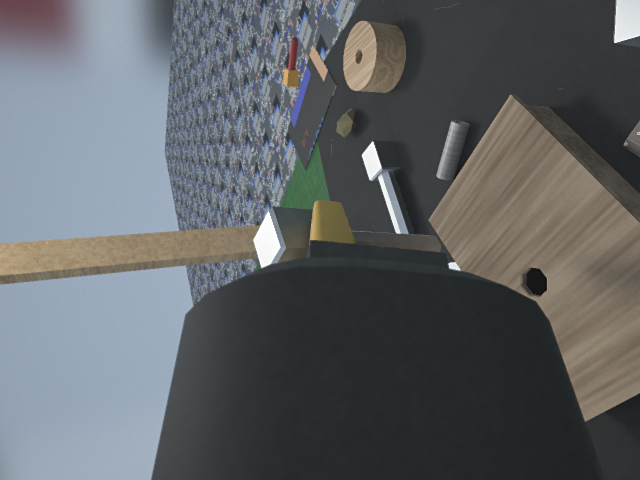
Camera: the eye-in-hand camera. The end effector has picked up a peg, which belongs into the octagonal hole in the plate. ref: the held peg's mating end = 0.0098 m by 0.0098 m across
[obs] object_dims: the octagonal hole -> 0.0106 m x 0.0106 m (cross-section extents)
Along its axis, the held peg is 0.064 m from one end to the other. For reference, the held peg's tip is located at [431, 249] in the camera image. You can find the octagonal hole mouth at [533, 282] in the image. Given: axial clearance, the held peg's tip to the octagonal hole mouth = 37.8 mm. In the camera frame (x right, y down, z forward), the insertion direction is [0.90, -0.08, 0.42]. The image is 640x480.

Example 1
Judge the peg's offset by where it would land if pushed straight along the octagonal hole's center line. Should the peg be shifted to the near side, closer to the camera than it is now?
Yes
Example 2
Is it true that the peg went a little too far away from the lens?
Yes
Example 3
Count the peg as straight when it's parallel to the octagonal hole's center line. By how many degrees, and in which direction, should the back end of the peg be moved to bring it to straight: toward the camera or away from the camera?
7°, away from the camera
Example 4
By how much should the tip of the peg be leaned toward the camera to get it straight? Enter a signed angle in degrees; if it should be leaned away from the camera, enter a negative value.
7°
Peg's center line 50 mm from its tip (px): [310, 244]
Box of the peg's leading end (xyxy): [421, 236, 440, 262]
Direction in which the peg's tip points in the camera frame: [0.85, 0.04, 0.52]
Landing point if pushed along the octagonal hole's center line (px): [507, 240]
